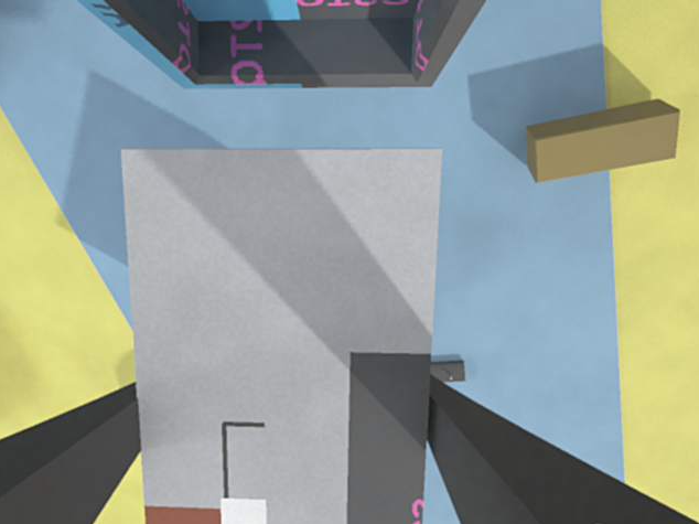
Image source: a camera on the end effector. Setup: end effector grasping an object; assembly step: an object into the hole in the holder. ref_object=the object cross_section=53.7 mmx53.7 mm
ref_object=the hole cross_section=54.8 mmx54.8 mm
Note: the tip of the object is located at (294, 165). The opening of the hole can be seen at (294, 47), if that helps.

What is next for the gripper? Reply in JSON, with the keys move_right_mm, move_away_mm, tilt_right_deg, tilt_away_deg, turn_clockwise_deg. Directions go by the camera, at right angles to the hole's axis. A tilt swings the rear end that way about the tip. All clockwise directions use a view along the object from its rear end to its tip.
{"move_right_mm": 0.0, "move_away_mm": 0.4, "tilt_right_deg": 0, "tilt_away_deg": 0, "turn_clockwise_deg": 0}
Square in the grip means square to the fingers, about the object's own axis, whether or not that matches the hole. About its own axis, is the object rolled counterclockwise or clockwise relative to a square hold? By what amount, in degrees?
3 deg counterclockwise
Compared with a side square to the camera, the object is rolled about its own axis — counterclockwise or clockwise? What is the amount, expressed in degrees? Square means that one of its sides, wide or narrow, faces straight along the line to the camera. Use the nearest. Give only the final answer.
5 deg counterclockwise
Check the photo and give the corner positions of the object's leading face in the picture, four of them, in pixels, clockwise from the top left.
(120, 148), (442, 148), (405, 176), (204, 176)
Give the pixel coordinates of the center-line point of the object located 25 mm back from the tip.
(294, 281)
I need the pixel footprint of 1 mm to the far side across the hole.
1.6
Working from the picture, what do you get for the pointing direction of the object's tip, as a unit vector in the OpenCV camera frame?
[0.01, -0.98, -0.20]
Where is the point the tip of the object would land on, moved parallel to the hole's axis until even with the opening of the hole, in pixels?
(294, 47)
